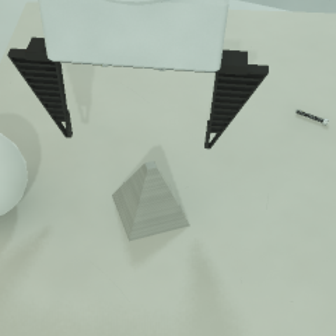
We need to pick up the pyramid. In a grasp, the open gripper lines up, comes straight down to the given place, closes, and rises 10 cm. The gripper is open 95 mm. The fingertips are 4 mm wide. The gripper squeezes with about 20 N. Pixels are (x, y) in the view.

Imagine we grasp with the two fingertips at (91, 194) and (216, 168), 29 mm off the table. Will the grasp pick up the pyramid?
Yes.
